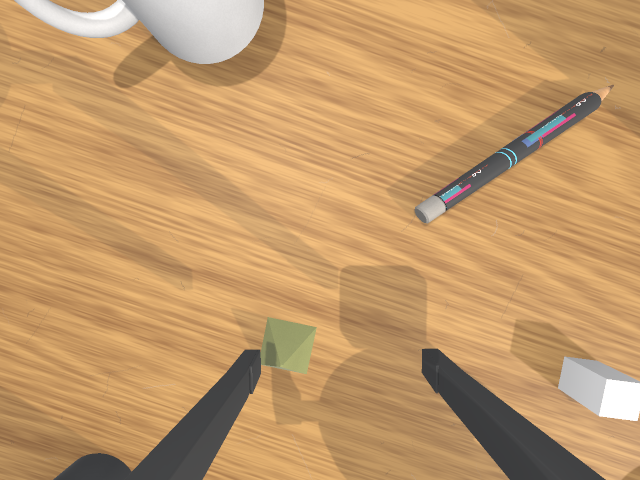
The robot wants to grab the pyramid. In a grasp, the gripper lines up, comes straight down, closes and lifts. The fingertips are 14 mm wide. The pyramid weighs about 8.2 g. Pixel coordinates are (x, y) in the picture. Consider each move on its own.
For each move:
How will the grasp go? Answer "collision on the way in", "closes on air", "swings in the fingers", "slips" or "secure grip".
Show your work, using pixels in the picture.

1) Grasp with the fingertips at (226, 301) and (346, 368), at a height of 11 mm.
Way in: clear.
The fingers overlap it by 6 mm from their tips.
They meet a corner or a slope.
That's too steep for friction to hold.
Answer: slips

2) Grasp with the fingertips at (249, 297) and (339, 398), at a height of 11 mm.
Way in: clear.
The fingers overlap it by 11 mm from their tips.
They meet a corner or a slope.
That's too steep for friction to hold.
Answer: slips
